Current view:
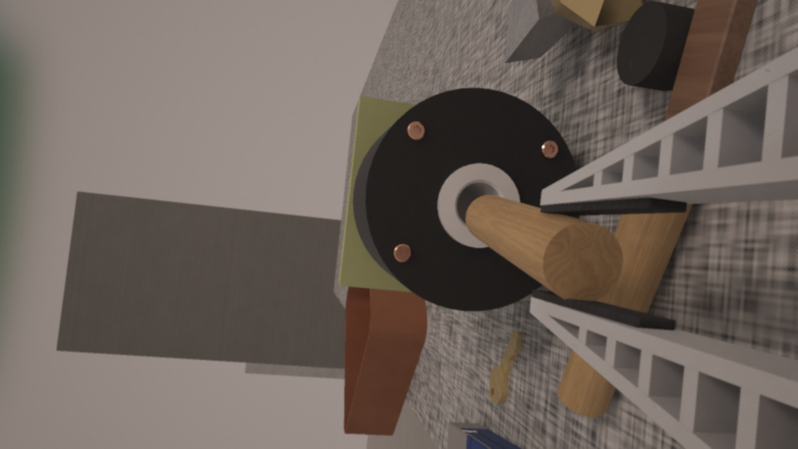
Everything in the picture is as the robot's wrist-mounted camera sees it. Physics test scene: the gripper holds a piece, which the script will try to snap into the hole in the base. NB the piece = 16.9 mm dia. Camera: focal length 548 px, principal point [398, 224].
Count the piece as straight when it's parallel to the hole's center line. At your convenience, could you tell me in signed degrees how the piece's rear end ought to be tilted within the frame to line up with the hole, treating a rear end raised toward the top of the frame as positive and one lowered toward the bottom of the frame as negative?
+5°
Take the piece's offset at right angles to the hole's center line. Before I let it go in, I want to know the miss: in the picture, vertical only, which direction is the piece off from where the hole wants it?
Down
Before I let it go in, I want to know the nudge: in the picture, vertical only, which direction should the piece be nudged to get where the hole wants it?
Up
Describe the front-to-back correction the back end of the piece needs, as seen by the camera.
Leaning away from the camera
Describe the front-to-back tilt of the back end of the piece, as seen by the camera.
Leaning toward the camera
